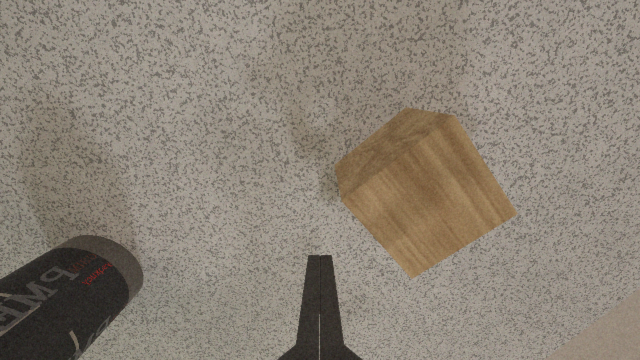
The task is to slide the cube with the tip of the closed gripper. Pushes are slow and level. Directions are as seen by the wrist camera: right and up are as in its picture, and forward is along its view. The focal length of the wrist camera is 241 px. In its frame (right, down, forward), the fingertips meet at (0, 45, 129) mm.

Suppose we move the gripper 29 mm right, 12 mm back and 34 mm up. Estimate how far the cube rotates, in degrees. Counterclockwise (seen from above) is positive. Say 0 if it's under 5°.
-15

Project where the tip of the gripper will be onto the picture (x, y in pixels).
(379, 202)
